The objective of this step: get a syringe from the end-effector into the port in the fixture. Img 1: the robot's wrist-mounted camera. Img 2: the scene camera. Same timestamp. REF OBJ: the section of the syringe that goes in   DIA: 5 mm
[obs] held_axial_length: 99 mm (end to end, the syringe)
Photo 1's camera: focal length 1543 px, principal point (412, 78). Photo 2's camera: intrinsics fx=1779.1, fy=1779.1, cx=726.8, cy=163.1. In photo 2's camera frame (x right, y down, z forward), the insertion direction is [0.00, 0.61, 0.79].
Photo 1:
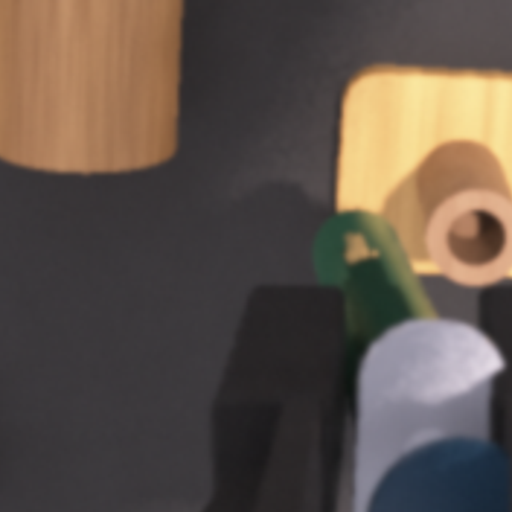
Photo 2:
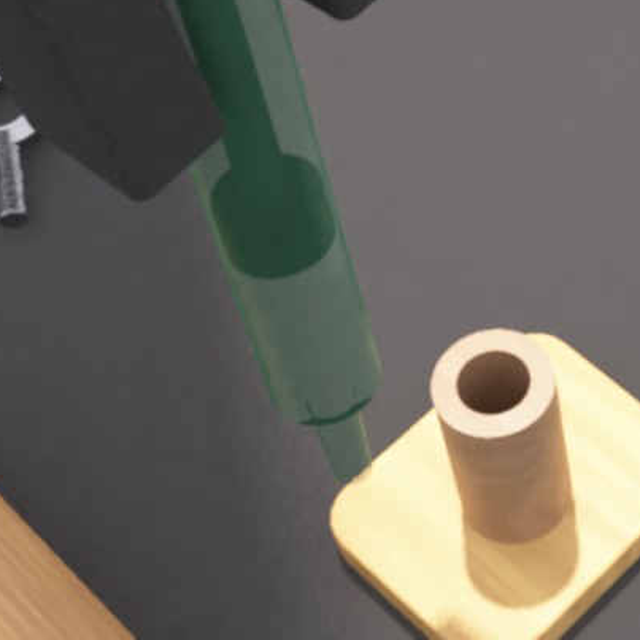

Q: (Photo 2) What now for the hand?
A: Tilt the syringe's rear end 7° nearer to the camera, pivoting on its leading end. Move the syringe 17.1 mm to the right and 7.1 mm further from the camera. Then push it straight in.
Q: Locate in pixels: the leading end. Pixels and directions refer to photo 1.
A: (346, 223)
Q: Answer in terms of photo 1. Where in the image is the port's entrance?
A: (476, 237)
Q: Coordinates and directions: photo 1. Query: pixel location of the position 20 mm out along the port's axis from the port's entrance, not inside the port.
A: (490, 289)
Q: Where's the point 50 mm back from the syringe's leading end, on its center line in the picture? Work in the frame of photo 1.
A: (386, 332)
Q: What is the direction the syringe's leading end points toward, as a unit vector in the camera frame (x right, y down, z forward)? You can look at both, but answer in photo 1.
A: [-0.12, -0.14, 0.98]
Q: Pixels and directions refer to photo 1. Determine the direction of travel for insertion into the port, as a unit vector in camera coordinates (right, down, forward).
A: [-0.05, -0.23, 0.97]
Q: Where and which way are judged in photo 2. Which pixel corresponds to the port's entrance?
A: (493, 382)
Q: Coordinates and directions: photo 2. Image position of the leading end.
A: (353, 468)
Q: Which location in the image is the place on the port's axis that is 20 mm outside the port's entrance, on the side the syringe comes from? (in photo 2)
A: (472, 283)
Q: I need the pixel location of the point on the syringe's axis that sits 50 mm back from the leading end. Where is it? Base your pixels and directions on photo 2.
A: (250, 140)
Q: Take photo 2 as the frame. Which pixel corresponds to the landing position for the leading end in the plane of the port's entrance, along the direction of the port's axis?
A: (357, 481)
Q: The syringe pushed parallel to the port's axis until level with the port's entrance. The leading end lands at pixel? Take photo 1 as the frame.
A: (346, 217)
